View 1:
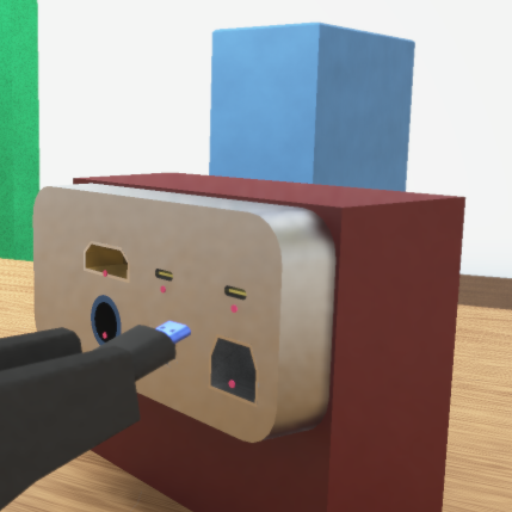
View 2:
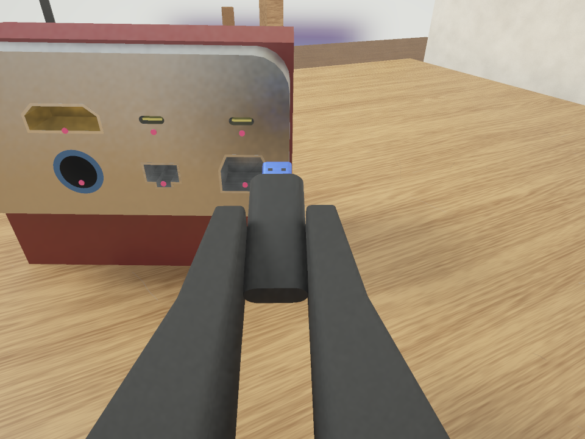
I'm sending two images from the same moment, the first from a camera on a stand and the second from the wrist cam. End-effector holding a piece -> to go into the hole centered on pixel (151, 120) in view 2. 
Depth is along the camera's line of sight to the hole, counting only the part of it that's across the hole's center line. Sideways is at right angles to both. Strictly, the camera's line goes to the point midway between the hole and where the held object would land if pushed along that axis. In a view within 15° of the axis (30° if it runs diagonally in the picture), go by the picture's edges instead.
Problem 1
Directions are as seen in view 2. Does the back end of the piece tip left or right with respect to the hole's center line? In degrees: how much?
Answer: Right, 10.3 degrees
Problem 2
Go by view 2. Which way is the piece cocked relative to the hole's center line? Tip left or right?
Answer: Left
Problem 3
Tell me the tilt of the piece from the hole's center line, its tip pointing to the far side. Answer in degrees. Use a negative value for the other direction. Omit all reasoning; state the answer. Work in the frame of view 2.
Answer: -16.0
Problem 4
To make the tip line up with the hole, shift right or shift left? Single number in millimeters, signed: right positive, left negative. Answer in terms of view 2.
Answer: -39.3
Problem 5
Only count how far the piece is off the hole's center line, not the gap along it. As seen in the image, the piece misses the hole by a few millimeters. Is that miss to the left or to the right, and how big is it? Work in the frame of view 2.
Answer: To the right, 39.3 mm
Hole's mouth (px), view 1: (163, 274)
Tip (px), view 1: (179, 327)
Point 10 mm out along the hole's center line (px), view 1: (134, 278)
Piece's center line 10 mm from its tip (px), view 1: (146, 346)
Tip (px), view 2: (277, 164)
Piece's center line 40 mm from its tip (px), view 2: (275, 291)
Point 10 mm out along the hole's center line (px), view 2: (141, 130)
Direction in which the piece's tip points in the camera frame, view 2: [-0.02, -0.79, 0.61]
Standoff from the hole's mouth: 27.2 mm
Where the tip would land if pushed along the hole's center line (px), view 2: (279, 130)
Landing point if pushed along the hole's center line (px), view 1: (270, 314)
